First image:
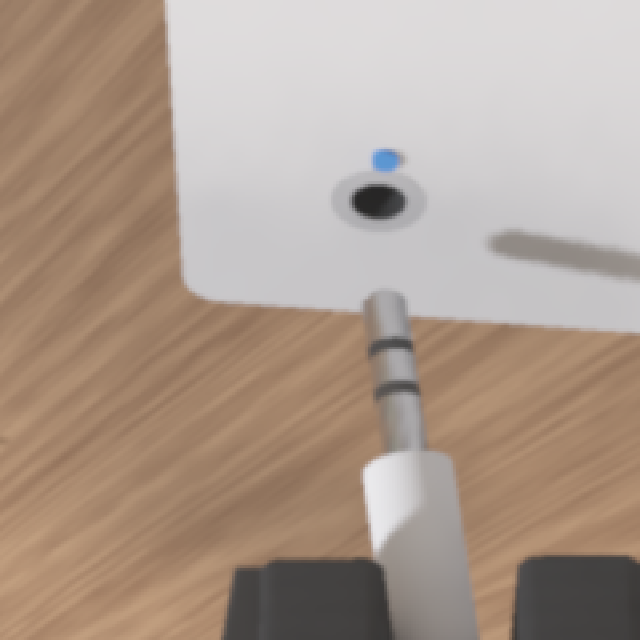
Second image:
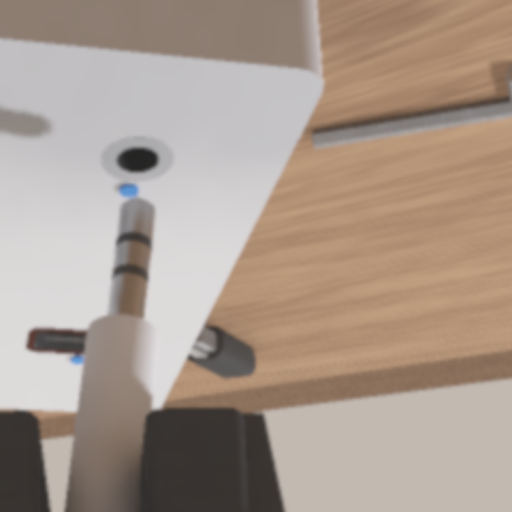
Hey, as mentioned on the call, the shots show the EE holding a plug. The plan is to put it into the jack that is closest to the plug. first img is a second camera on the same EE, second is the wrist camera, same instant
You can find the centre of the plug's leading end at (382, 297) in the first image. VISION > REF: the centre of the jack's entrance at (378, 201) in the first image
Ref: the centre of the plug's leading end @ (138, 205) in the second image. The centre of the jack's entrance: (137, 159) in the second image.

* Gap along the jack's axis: 6.7 mm
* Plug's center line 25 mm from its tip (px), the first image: (428, 610)
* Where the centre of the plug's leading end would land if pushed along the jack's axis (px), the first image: (382, 221)
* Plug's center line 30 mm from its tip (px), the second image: (104, 494)

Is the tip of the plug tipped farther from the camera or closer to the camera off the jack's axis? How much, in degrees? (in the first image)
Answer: Closer, 3.2 degrees

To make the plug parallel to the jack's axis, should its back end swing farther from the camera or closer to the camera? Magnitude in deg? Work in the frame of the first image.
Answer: Closer, 3.2 degrees

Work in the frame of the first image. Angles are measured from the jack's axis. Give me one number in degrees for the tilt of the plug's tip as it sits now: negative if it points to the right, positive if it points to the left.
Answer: +7.4°

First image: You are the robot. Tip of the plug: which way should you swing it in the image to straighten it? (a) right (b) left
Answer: a
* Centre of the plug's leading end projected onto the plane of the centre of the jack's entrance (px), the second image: (136, 145)

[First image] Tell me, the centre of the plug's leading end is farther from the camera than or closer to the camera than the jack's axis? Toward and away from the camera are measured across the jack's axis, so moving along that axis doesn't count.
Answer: Farther

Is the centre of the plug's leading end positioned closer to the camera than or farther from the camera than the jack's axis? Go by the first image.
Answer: Farther
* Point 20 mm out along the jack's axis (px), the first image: (379, 442)

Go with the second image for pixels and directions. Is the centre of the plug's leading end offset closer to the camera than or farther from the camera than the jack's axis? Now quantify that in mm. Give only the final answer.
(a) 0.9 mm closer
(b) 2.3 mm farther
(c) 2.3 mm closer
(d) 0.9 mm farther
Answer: c

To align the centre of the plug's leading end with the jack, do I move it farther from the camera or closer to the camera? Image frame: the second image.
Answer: Farther

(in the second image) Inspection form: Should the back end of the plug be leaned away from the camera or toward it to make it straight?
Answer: The back end should be leaned 4.0° away from the camera.

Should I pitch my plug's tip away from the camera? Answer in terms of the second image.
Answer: No.
